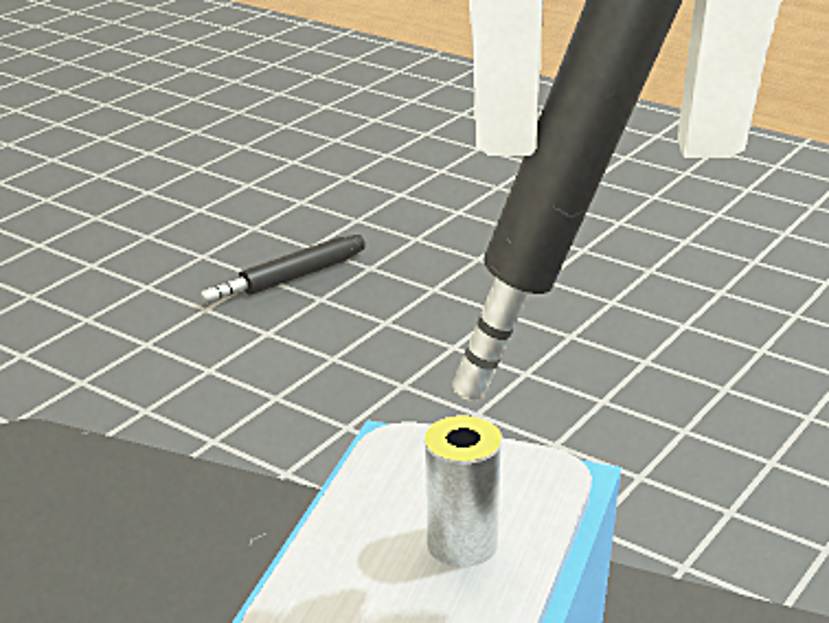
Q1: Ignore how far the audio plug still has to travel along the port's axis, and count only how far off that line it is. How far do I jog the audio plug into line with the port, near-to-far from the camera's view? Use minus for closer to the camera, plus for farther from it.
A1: +4.7 mm
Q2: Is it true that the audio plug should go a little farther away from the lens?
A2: Yes
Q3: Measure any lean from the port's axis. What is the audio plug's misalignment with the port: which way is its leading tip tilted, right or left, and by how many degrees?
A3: Left, 20 degrees
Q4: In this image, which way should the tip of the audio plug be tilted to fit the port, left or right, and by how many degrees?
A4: Right, 20 degrees
